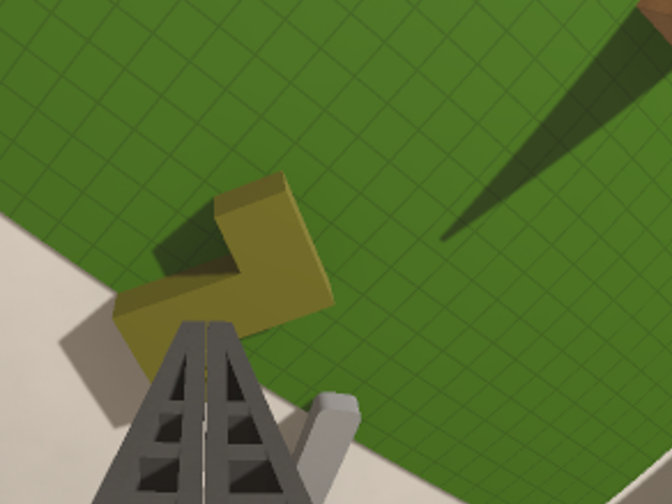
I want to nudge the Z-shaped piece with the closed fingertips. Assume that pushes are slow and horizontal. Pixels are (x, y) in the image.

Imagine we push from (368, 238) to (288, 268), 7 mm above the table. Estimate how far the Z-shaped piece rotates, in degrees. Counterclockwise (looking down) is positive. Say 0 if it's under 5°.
0
